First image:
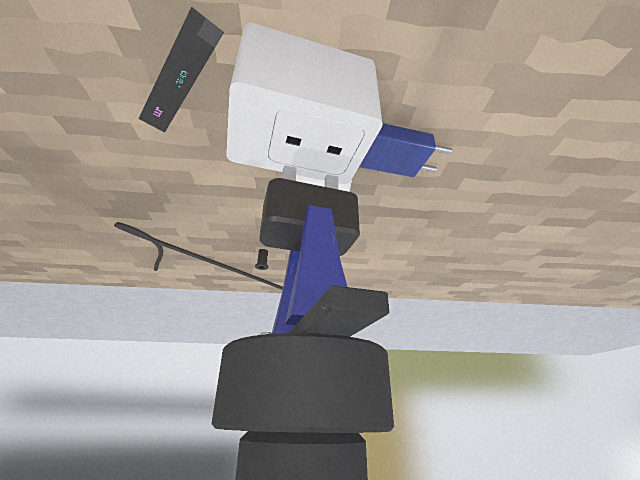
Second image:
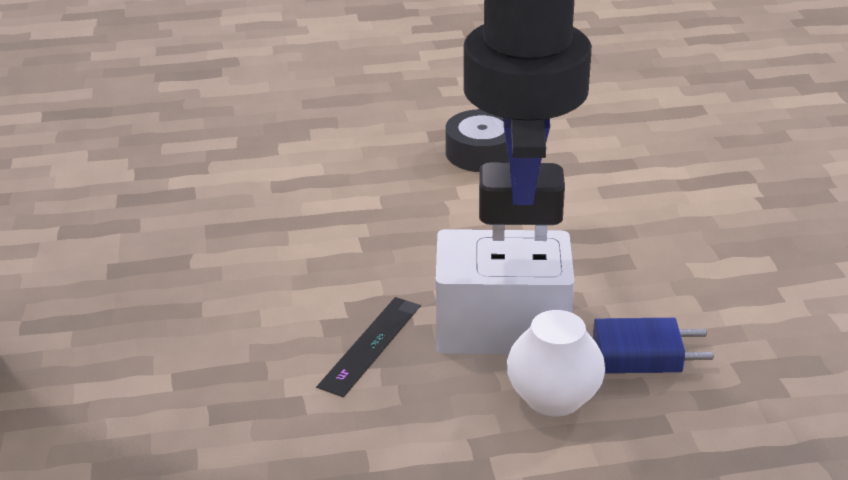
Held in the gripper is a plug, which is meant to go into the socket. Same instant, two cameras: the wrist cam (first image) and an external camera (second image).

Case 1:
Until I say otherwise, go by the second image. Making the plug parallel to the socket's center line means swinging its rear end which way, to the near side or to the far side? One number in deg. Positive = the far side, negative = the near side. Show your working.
If it were straight, the plug would be seen about 55° from end-on
It's seen about 55° from end-on
Its rear end leans 55 - 55 = 0°
So: 0
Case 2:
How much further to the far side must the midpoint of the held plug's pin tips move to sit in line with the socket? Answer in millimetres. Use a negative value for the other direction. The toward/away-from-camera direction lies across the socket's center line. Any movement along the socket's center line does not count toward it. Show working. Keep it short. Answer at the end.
The second image: leading end at [519, 239], socket at [518, 256]
The first image: leading end at [310, 172], socket at [314, 145]
Let g be the gap along the axis, d the offset away from the second image's camera, and s the offset to the right in the second image
s ≈ 0.0 mm
In the second image it looks 9.1 mm out along the axis: 0.81 g + 0.59 d = 9.1
In the first image it looks 13.2 mm out along the axis: 0.69 g - 0.69 d + 0.22 s = 13.2
Solving: g = 14.6 mm, d = -4.6 mm
So: +4.6
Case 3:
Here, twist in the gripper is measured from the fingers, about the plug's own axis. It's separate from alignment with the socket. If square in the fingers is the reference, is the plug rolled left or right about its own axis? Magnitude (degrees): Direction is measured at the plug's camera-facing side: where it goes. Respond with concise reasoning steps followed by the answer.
Across its leading end, its midline runs from [492, 239] to [546, 239]
Square in the fingers, that would run from [492, 239] to [546, 239]
So it's rolled about 0°
So: 0 degrees
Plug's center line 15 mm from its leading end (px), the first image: [310, 196]
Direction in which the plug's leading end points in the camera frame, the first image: [0.02, -0.88, 0.48]
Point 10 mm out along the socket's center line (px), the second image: [519, 241]
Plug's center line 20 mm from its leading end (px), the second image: [520, 207]
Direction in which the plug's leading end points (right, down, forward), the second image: [0.01, 0.82, 0.58]
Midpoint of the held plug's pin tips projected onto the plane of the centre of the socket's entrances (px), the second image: [518, 261]
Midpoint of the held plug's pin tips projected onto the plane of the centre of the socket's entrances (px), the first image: [311, 151]
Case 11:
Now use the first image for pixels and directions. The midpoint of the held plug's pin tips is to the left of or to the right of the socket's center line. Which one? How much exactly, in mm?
Left, 1.4 mm
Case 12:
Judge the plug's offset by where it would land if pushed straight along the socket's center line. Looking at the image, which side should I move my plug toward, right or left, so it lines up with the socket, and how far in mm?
Right, 1.4 mm
